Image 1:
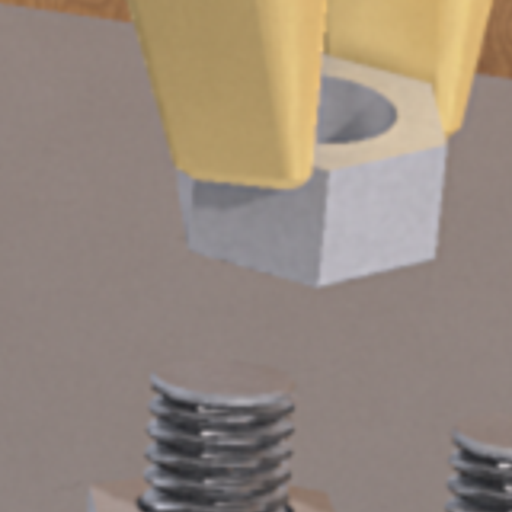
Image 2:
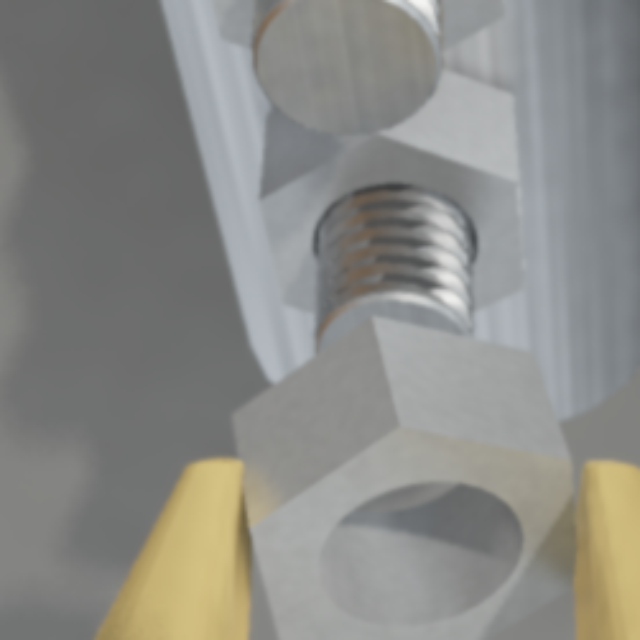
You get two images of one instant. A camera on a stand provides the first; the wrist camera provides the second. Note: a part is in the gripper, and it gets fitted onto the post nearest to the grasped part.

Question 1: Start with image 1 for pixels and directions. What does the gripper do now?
Swing the part's back end 13° away from the camera, pivoting on its leading end. Shift the part 4.6 mm left and 2.7 mm away from the camera. Then push it straight on.
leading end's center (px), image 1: (304, 225)
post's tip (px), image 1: (224, 377)
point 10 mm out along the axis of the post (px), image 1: (233, 230)
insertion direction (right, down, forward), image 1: [-0.10, 0.96, 0.26]
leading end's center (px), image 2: (392, 442)
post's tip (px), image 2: (393, 352)
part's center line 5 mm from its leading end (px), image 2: (409, 507)
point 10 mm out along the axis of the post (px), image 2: (391, 483)
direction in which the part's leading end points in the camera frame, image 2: [-0.18, -0.70, 0.69]
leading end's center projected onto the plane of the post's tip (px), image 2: (395, 290)
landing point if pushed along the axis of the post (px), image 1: (293, 392)
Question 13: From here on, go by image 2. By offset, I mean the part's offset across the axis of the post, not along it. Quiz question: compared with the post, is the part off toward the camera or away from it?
Toward it
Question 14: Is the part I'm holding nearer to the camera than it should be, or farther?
It's nearer than it should be.
